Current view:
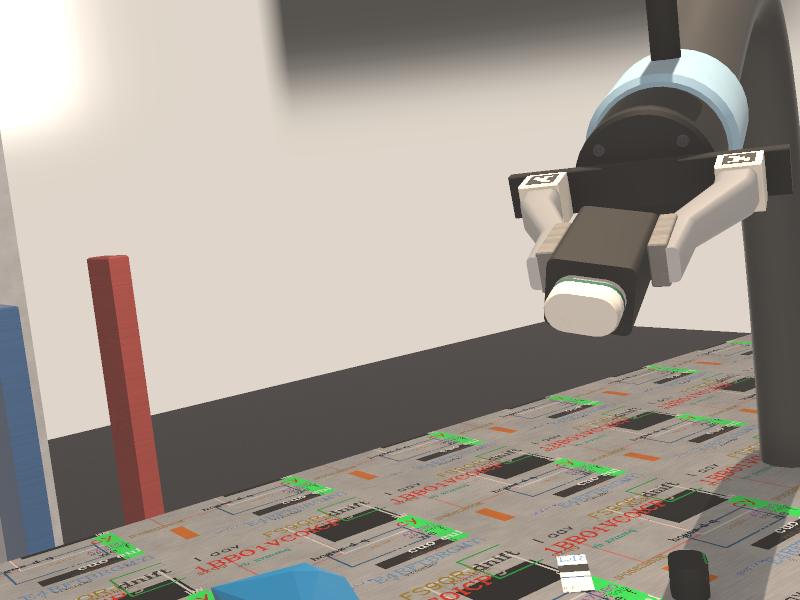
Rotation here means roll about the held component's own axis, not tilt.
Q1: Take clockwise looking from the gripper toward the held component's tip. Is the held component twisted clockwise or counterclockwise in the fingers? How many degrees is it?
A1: 12 degrees counterclockwise

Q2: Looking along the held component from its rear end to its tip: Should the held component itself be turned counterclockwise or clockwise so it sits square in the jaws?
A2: clockwise

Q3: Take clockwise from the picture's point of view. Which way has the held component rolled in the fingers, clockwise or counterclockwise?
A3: clockwise
